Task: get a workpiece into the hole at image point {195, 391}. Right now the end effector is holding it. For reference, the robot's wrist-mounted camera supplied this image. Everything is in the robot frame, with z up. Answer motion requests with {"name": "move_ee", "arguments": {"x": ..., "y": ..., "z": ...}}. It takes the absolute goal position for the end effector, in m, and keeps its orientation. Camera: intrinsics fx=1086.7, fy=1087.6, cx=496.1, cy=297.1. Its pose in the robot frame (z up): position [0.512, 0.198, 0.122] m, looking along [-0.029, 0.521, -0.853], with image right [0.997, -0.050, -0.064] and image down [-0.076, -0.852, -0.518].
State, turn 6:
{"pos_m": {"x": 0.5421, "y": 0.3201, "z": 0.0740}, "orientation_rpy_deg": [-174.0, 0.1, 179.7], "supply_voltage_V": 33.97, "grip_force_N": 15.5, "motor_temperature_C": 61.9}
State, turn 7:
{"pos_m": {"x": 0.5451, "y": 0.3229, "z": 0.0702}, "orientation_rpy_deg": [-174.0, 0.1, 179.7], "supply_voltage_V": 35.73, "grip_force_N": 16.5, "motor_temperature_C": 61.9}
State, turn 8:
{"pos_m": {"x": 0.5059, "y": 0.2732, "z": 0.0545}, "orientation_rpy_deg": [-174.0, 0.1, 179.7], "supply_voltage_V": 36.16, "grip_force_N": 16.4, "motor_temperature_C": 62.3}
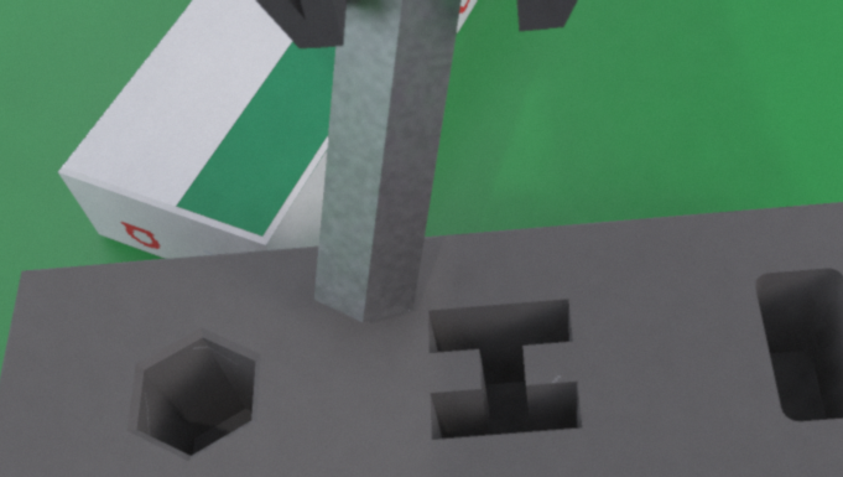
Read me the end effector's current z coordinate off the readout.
0.0545

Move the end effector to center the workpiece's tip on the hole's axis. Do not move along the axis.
{"name": "move_ee", "arguments": {"x": 0.4874, "y": 0.2633, "z": 0.0545}}

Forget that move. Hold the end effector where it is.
{"name": "move_ee", "arguments": {"x": 0.5059, "y": 0.2732, "z": 0.0545}}

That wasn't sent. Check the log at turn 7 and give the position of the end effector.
{"x": 0.5451, "y": 0.3229, "z": 0.0702}
